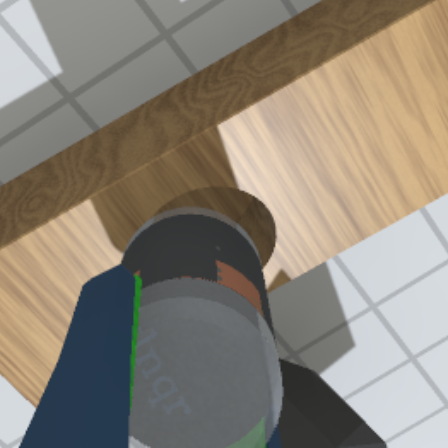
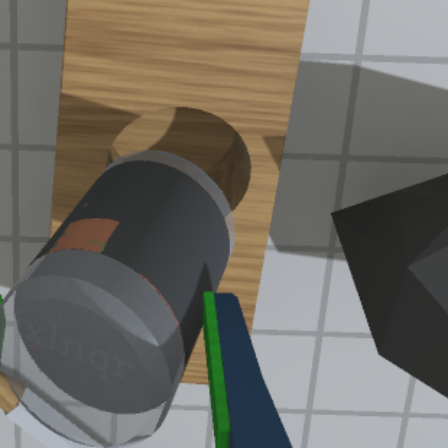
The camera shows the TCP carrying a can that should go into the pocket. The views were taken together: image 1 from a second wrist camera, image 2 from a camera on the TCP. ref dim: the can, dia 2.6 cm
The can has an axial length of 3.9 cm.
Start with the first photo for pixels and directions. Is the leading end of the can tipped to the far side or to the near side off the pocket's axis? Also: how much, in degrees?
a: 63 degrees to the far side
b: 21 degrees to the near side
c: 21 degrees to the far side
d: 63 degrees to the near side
c
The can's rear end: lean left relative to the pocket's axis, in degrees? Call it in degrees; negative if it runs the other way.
6
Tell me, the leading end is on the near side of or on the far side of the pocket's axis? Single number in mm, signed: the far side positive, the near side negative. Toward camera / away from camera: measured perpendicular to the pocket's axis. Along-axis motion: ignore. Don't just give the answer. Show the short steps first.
The first photo: leading end at (191, 272), pocket at (208, 244)
The second photo: leading end at (165, 211), pocket at (178, 171)
Let g be the gap along the axis, d the offset away from the first photo's camera, and s the offset to the right in the first photo
s ≈ -4.4 mm
In the first photo it looks 3.9 mm out along the axis: 0.67 g + 0.74 d + 0.02 s = 3.9
In the second photo it looks -3.0 mm across the axis (right is positive): 0.85 d + 0.52 s = -3.0
Solving: g = 6.9 mm, d = -0.8 mm
Final answer: -0.8
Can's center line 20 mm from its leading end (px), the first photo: (188, 326)
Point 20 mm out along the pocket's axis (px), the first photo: (229, 325)
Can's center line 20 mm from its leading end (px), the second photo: (125, 282)
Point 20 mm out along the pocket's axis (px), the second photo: (186, 244)
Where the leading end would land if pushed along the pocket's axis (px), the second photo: (163, 188)
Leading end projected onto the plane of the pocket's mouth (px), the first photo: (185, 246)
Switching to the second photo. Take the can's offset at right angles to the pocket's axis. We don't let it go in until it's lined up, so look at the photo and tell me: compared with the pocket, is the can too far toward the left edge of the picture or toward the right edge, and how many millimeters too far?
Toward the left edge, 2.9 mm
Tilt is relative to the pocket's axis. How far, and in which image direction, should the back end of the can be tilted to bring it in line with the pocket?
21° to the right
